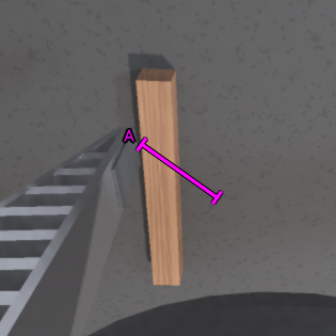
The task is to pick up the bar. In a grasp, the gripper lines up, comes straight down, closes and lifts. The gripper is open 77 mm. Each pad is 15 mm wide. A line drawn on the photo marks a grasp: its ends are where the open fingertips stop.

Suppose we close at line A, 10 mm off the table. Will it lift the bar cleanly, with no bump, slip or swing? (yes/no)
no
